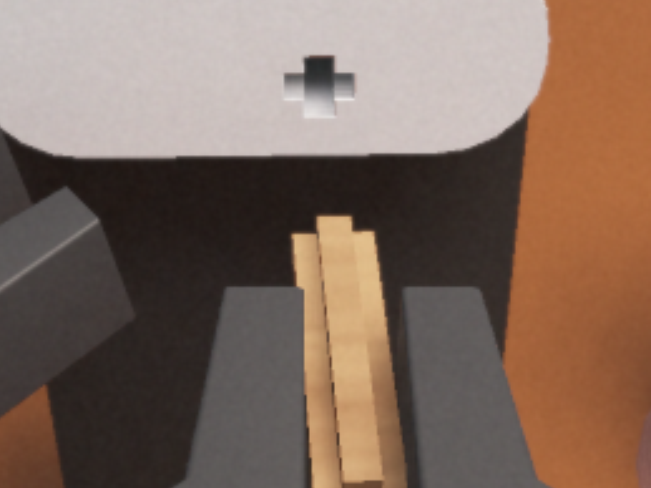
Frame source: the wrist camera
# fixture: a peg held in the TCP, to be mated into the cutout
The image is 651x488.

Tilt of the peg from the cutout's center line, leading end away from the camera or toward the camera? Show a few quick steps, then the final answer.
Leading end at [332, 244]
20 mm back along its center line: [351, 417]
If it were straight, that would be at [337, 398]
The difference has a component of 21.0 px away from the camera
At about 8.46 px/mm, that's 21.0 / 8.46 = 2.5 mm
Its back end leans asin(2.5 / 20) = 7° that way, so its leading end points toward the camera
Answer: toward

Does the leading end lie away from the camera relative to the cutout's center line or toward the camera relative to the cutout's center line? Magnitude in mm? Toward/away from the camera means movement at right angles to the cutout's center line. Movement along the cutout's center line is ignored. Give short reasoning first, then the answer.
Leading end at [332, 244], cutout at [318, 86]
Gap along the axis ≈ 28.9 mm
Pushed straight in, it lands at [327, 78]
Its miss has a component of 7.9 px toward the camera
Scale that way ≈ 7.61 px/mm
Offset = 7.9 / 7.61 = 1.0 mm
Answer: toward, 1.0 mm

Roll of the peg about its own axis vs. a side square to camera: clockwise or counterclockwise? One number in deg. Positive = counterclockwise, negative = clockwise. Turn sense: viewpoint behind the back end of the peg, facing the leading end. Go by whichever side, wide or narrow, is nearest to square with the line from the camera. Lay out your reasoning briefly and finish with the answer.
Across its leading end, its midline runs from [292, 245] to [372, 243]
Square to the camera, that would run from [293, 248] to [372, 240]
So it's rolled about 6° clockwise
Answer: -6
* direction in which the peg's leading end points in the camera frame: [-0.08, -0.69, 0.72]
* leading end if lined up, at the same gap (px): [322, 253]
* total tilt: 8°
